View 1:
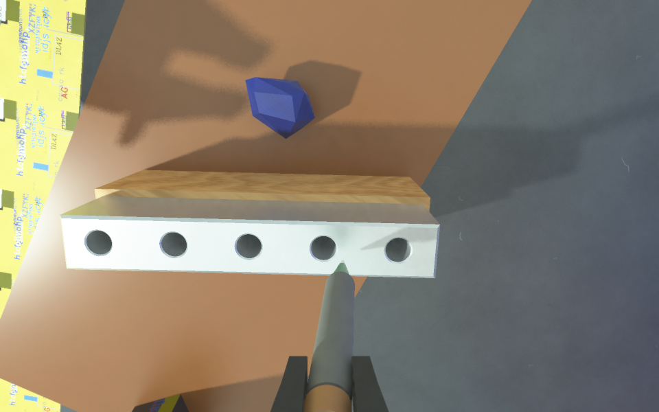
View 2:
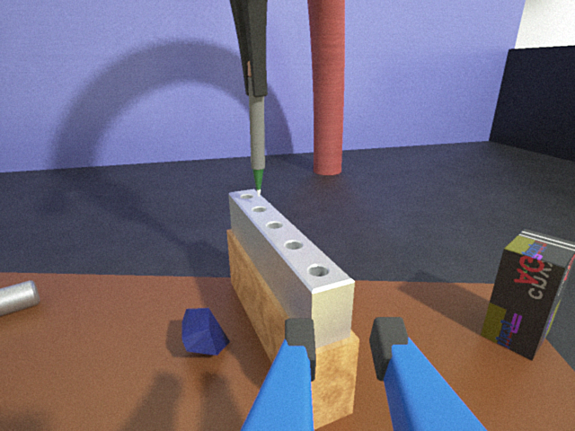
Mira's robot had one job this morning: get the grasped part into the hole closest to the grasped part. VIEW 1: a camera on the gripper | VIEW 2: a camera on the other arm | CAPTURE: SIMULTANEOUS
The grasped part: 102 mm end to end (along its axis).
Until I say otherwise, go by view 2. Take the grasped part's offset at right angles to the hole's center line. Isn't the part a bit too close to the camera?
No

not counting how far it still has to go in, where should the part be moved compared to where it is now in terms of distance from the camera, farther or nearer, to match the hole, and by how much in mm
nearer, 8.8 mm

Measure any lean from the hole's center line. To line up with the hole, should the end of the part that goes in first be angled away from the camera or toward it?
toward

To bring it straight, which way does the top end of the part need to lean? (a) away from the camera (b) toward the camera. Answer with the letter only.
a
